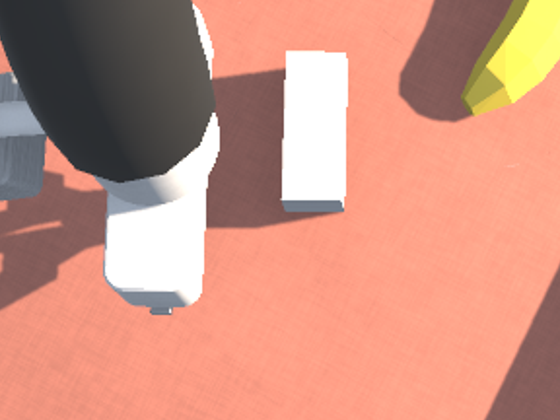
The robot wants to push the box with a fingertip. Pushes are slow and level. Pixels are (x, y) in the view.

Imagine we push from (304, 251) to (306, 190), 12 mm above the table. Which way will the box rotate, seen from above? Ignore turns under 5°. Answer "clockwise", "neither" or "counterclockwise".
neither
